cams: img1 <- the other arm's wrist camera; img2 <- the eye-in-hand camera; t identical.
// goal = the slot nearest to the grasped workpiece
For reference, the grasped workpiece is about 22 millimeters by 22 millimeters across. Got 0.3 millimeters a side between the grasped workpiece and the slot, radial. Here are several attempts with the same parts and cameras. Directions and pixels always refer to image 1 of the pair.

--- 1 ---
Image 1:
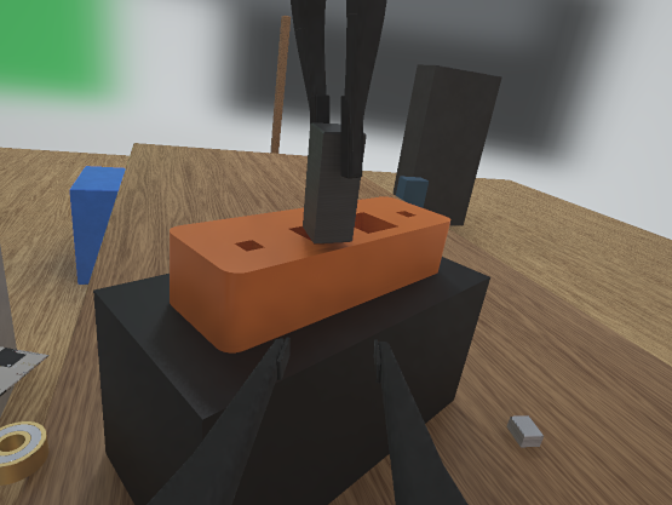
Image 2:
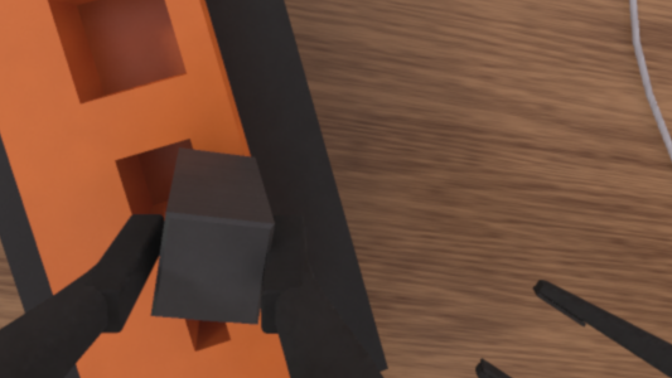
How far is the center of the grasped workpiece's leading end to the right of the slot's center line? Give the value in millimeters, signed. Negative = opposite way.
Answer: 6.8
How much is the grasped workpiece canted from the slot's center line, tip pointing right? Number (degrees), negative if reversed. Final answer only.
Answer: 2.0
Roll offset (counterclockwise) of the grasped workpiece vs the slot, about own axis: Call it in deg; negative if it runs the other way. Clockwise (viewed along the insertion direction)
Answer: -24.9
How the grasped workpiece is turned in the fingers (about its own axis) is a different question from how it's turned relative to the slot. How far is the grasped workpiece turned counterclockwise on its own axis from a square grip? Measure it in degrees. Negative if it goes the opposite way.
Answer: -8.8
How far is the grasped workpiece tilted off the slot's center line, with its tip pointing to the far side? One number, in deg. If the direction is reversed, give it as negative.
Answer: 4.6
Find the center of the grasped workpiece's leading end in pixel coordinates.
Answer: (326, 235)
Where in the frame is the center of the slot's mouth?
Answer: (315, 232)

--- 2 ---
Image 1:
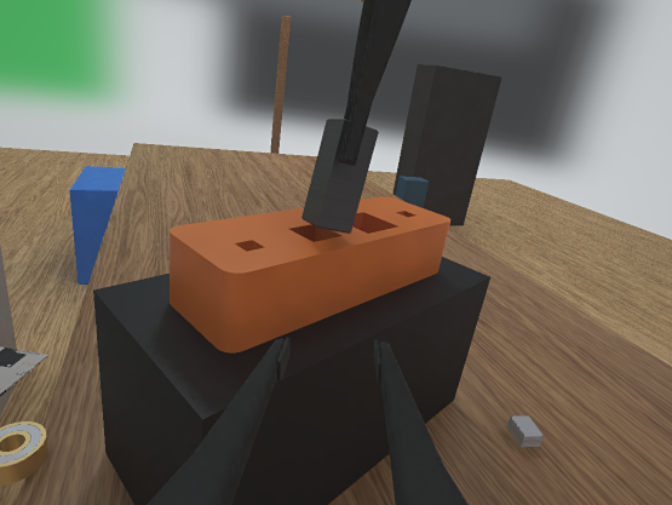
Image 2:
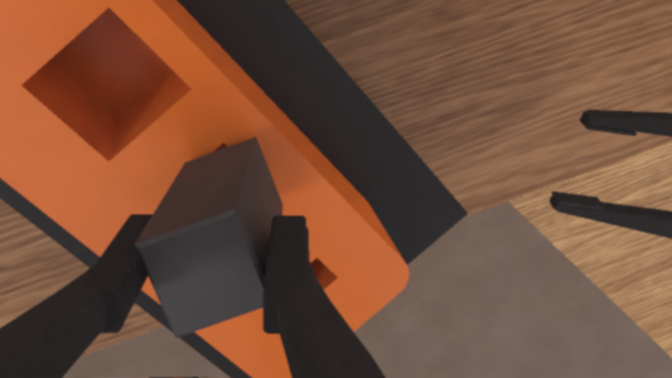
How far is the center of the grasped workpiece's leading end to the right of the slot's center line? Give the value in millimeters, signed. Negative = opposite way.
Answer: 5.6
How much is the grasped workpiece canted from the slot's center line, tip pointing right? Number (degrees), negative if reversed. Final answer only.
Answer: -7.1
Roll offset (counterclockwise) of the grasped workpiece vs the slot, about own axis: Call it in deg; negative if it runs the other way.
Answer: -20.3
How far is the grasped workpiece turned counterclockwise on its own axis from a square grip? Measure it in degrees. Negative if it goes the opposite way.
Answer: 21.1
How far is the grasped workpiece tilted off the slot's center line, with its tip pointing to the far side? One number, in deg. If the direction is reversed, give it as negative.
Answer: -12.2
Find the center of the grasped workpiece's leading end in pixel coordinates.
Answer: (325, 226)
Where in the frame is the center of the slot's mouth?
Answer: (315, 232)
